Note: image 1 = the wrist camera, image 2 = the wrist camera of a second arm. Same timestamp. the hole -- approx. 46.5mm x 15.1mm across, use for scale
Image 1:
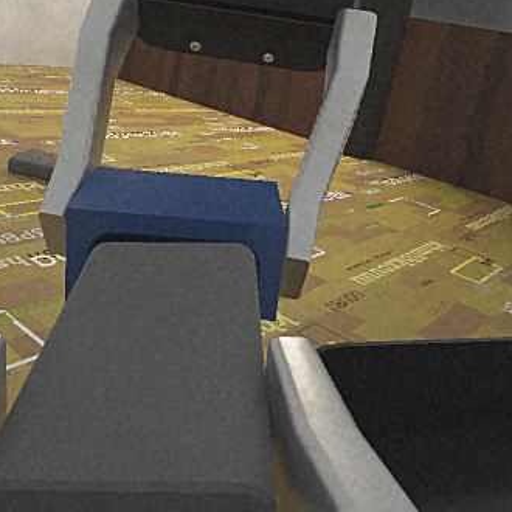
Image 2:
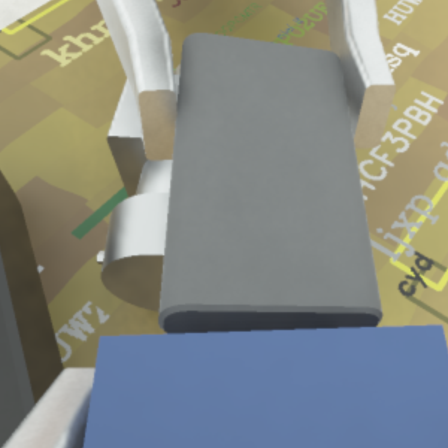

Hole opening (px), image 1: (173, 265)
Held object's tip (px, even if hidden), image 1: (172, 263)
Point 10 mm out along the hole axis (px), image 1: (170, 282)
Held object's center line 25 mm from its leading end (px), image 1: (162, 311)
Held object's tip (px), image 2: (275, 325)
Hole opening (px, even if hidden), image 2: (275, 363)
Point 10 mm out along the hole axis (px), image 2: (273, 317)
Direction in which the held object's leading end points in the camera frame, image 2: [0.13, 0.78, -0.61]
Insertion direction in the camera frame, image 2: [0.13, 0.78, -0.61]
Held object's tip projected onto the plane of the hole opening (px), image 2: (276, 355)
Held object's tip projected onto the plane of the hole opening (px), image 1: (174, 253)
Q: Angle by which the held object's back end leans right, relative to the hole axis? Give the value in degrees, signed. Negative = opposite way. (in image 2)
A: 0
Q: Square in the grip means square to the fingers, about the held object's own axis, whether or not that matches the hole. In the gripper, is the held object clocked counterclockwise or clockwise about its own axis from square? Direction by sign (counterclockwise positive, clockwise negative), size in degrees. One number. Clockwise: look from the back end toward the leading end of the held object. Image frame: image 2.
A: 5
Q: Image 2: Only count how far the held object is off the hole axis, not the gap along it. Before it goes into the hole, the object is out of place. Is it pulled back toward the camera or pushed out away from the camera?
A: Pulled back
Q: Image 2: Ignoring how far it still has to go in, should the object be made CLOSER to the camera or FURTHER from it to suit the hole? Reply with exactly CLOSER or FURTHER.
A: FURTHER
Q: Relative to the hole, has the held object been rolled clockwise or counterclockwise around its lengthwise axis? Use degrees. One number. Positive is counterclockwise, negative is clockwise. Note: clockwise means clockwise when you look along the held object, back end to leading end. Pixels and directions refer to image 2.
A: 5
